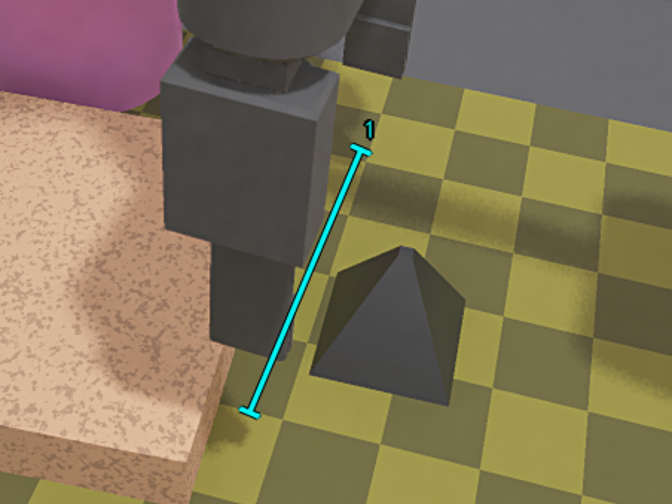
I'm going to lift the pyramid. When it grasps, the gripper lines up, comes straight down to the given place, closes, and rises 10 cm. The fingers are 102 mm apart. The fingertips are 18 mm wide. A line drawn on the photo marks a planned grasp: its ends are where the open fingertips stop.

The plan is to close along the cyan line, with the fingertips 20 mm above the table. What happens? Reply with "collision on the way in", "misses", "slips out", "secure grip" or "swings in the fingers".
misses
